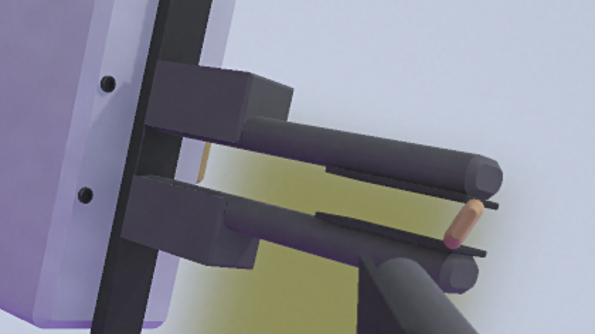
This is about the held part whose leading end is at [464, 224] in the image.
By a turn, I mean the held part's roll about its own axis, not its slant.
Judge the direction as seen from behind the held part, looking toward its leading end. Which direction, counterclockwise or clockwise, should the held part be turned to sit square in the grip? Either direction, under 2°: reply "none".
clockwise
